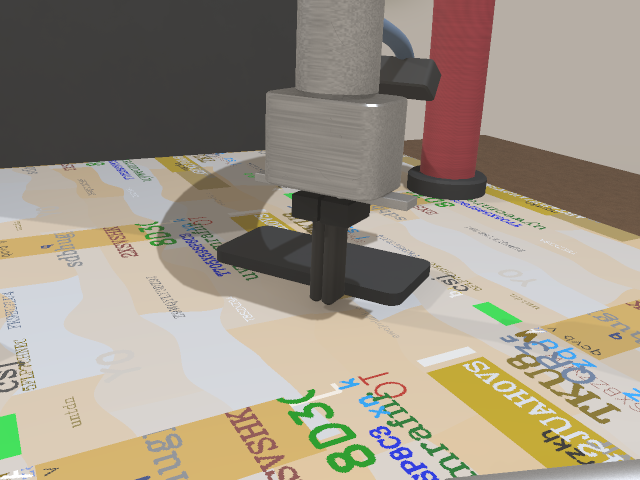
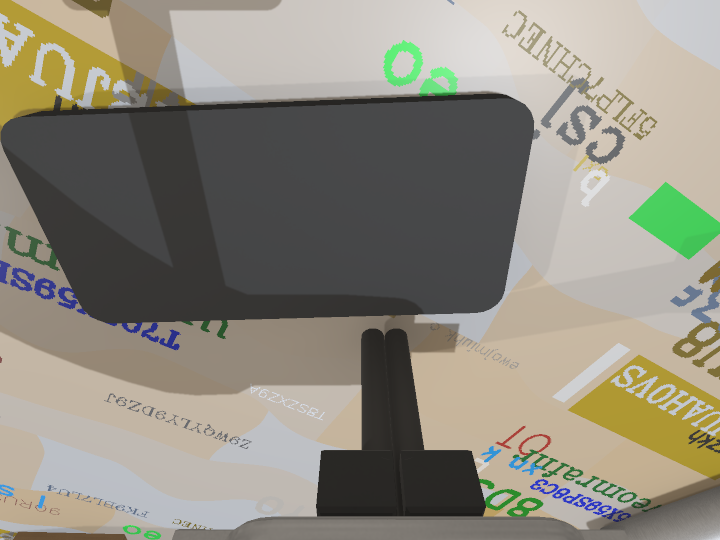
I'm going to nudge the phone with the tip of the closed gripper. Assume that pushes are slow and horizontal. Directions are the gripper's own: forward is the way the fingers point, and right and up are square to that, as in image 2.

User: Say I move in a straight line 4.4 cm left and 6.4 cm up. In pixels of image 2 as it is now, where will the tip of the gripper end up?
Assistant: (255, 200)

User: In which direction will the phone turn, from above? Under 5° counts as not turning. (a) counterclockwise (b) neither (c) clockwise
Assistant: b

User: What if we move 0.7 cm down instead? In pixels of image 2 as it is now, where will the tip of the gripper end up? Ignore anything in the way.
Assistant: (383, 358)

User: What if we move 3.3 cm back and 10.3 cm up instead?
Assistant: (407, 84)
